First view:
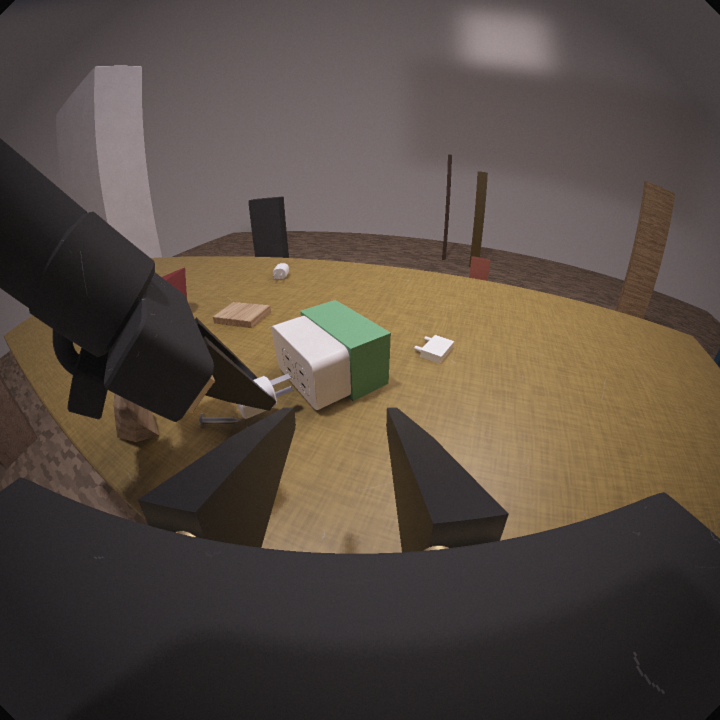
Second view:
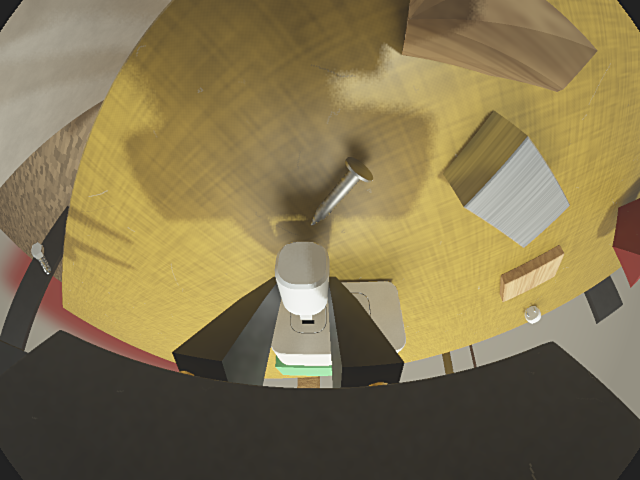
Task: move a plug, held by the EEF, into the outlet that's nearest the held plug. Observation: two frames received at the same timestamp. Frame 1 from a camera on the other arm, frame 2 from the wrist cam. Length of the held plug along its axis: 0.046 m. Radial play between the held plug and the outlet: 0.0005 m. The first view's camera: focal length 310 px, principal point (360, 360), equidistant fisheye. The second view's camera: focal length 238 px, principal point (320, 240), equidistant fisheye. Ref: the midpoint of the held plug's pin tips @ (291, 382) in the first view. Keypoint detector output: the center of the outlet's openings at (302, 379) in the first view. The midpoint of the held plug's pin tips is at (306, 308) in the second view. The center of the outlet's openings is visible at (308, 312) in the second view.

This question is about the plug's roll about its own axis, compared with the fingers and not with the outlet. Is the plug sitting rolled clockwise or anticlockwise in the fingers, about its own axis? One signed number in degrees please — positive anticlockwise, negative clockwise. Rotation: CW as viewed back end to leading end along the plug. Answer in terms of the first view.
0.0
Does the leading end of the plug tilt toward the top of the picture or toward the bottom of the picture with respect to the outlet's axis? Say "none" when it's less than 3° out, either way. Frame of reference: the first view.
none
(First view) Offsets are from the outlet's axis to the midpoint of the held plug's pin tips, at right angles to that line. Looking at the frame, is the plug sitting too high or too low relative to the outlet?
Too high
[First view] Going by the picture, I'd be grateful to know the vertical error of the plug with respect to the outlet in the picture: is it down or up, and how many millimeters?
Up, 1 mm
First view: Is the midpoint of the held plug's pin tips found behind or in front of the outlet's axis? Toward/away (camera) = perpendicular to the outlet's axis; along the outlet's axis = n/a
In front
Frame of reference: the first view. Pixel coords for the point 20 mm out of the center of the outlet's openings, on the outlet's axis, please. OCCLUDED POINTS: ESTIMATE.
(280, 388)
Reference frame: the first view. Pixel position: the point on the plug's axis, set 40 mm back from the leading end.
(245, 401)
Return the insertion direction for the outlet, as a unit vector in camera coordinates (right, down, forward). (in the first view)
[0.81, -0.34, 0.48]
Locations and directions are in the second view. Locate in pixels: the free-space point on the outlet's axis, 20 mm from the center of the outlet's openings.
(306, 297)
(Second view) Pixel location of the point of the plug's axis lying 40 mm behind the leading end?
(302, 270)
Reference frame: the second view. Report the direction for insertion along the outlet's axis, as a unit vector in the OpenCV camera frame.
[0.00, 0.65, 0.76]
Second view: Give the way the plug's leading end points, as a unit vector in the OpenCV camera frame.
[0.00, 0.65, 0.76]
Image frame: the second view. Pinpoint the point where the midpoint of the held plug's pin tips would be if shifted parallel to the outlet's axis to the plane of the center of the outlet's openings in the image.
(307, 315)
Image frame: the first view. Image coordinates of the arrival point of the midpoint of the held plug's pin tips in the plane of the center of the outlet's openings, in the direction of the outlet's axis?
(302, 377)
